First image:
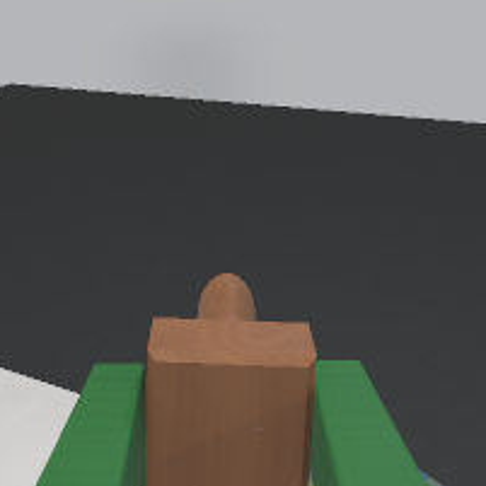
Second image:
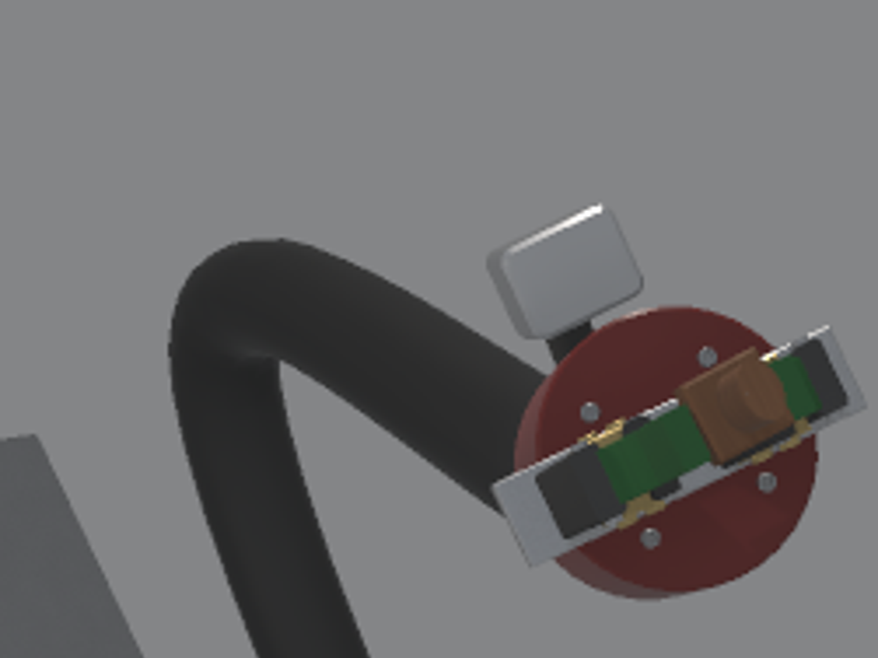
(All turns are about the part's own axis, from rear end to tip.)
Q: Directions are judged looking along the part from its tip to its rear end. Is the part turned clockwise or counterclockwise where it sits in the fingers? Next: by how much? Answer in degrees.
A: 3° counterclockwise
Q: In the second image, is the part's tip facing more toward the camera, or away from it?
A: Toward
